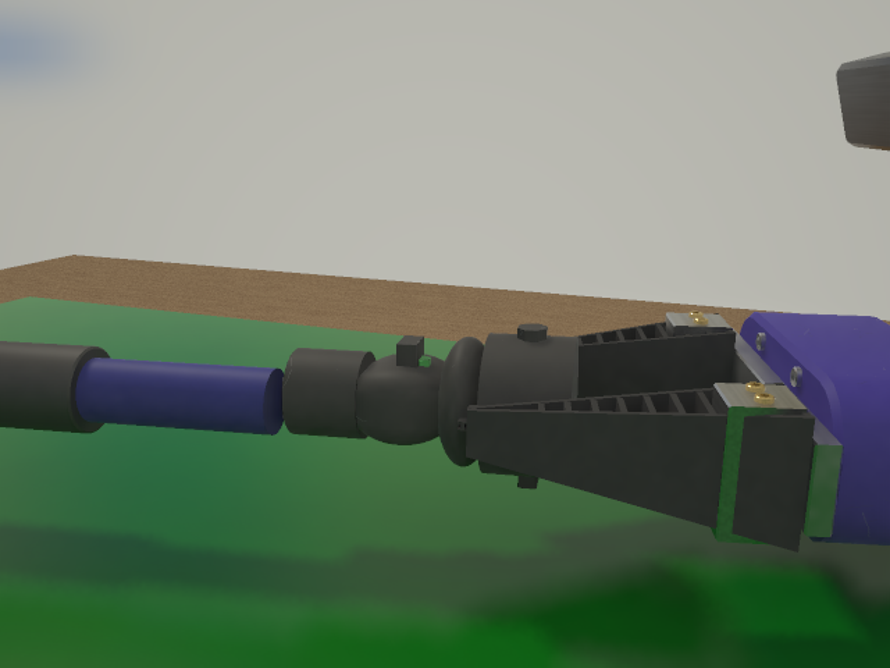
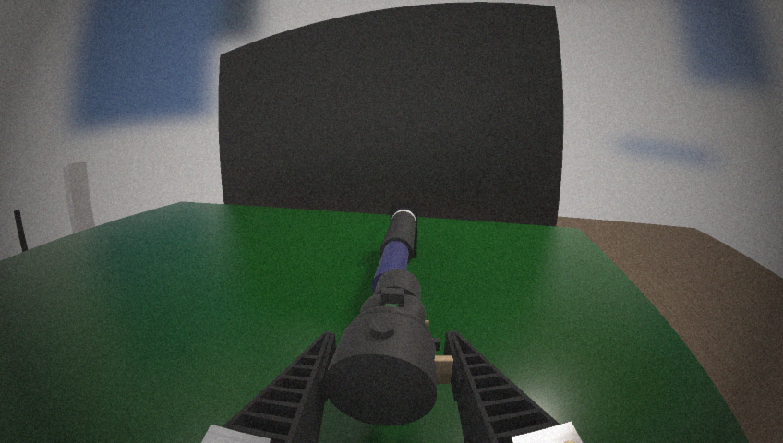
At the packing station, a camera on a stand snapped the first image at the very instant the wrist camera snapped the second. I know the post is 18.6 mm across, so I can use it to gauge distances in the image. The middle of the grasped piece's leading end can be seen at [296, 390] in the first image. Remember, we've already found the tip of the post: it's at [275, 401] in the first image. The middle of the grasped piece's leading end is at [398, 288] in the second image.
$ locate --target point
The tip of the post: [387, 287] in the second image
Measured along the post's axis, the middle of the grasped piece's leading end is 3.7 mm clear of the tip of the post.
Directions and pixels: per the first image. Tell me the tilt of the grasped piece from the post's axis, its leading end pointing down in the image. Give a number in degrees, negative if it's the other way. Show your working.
Leading end at [296, 390]
50 mm back along its center line: [471, 401]
If it were straight, that would be at [471, 401]
The difference has a component of 0.0 px down in the image
At about 3.68 px/mm, that's 0.0 / 3.68 = 0.0 mm
Its back end leans asin(0.0 / 50) = 0° that way
Answer: 0

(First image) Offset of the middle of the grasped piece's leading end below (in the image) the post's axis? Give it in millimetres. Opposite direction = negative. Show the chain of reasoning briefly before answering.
Leading end at [296, 390], post at [275, 401]
Gap along the axis ≈ 3.7 mm
Pushed straight on, it lands at [284, 389]
Its miss has a component of 12.2 px up in the image
Scale that way ≈ 3.58 px/mm
Offset = 12.2 / 3.58 = 3.4 mm
Answer: -3.4

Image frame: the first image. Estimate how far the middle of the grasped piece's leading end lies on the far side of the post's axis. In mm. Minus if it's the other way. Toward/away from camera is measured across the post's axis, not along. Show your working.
The first image: leading end at [296, 390], post at [275, 401]
The second image: leading end at [398, 288], post at [387, 287]
Let g be the gap along the axis, d the offset away from the first image's camera, and s the offset downward in the first image
s ≈ -3.4 mm
In the first image it looks 5.5 mm out along the axis: 0.93 g + 0.36 d = 5.5
In the second image it looks 6.1 mm across the axis (right is positive): 0.99 d - 0.11 s = 6.1
Solving: g = 3.7 mm, d = 5.8 mm
Answer: +5.8

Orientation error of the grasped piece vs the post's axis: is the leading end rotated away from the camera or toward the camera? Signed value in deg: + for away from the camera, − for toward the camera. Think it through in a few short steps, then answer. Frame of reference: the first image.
If it were straight, the grasped piece would be seen about 70° from end-on
It's seen about 70° from end-on
Its back end leans 70 - 70 = 0°
Answer: 0
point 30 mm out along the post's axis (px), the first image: [380, 408]
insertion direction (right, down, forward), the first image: [-0.98, -0.05, 0.18]
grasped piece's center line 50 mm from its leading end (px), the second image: [388, 344]
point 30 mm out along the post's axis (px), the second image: [380, 315]
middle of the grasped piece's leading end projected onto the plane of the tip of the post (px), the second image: [399, 285]
